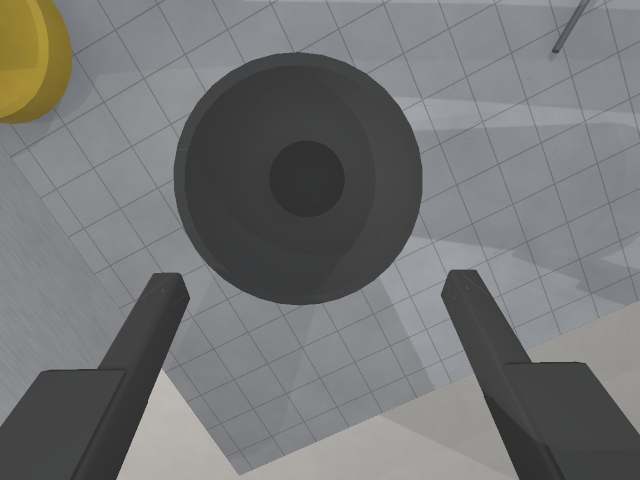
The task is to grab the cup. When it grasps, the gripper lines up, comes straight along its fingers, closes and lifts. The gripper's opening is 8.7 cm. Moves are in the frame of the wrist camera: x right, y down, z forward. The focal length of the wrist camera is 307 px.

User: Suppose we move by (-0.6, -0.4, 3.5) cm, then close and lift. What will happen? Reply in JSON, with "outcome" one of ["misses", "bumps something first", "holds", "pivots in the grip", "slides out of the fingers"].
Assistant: {"outcome": "slides out of the fingers"}

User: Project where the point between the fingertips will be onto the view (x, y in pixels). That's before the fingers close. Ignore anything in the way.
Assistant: (304, 263)

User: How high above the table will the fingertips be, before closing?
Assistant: 7.6 cm
